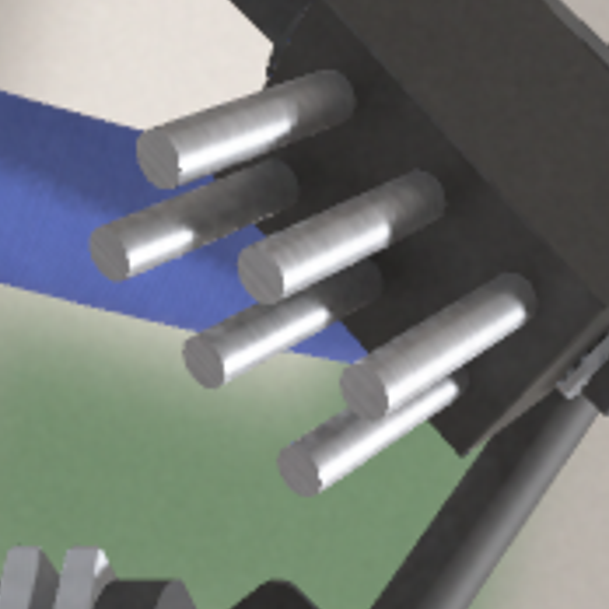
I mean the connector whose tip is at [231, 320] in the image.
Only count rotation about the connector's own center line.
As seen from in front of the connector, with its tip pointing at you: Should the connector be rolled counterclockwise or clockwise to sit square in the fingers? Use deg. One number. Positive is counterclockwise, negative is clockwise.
4
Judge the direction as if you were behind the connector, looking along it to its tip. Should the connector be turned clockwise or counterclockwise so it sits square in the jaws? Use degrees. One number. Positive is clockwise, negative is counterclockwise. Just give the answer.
4
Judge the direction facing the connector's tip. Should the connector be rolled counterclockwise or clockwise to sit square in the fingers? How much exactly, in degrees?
4 degrees counterclockwise
